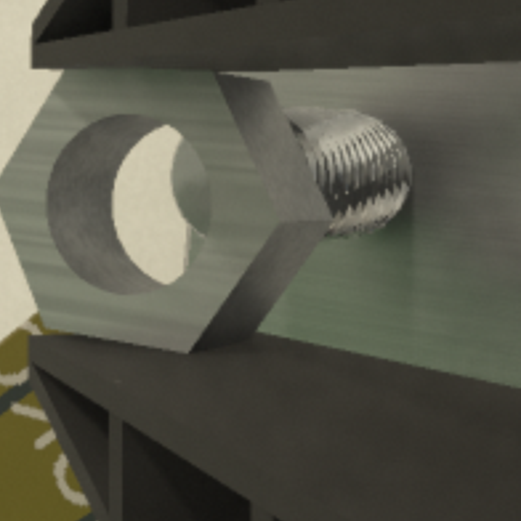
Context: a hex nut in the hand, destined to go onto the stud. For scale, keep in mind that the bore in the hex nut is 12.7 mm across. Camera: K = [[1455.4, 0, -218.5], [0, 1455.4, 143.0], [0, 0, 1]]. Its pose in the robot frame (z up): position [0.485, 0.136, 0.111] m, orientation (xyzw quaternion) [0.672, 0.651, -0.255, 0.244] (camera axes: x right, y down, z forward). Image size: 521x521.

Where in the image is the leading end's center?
(188, 204)
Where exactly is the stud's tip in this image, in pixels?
(234, 177)
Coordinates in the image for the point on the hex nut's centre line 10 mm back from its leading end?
(126, 204)
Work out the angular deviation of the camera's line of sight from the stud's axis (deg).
24°
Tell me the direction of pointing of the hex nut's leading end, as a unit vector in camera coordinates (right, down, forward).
[0.65, 0.04, 0.76]
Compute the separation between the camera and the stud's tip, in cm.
12.3 cm
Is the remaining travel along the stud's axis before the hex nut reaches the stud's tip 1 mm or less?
No
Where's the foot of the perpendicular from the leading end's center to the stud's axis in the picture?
(181, 179)
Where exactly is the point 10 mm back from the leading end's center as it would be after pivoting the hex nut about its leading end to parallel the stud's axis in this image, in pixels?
(124, 208)
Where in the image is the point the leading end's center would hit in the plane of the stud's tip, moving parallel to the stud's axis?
(241, 201)
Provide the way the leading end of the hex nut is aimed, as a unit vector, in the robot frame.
[0.03, -0.02, -1.00]
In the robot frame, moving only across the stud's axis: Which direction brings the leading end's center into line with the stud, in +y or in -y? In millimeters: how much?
-y, 1 mm
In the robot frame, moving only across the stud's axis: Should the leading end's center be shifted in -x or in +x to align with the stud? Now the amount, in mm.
-x, 2 mm
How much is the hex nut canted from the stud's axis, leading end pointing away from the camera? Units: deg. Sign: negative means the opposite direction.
1
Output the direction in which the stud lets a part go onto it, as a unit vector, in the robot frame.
[0.00, 0.00, -1.00]
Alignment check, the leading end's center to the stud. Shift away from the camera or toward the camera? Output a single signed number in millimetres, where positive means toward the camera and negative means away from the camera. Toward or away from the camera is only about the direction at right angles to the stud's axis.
0
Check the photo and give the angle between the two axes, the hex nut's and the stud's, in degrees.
2°
